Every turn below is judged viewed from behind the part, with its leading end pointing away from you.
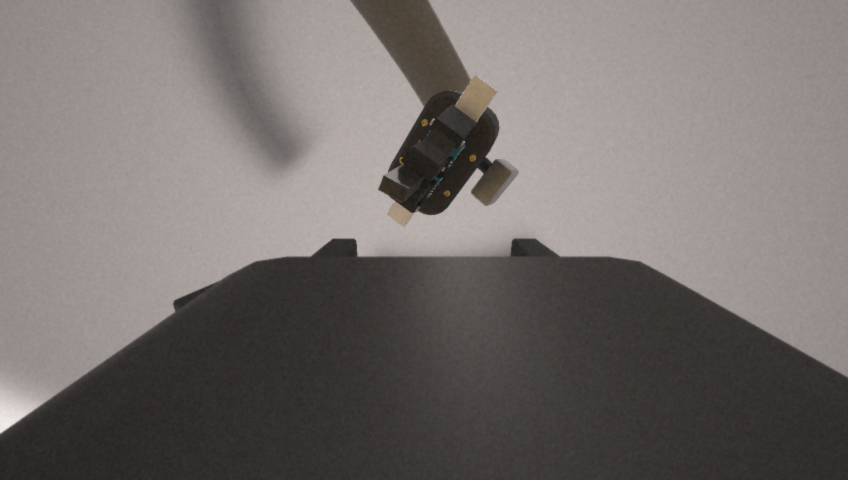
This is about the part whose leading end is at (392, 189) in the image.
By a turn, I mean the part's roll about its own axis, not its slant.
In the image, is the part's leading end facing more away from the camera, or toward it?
Toward

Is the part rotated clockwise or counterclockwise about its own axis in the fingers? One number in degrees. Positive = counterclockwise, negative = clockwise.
-8
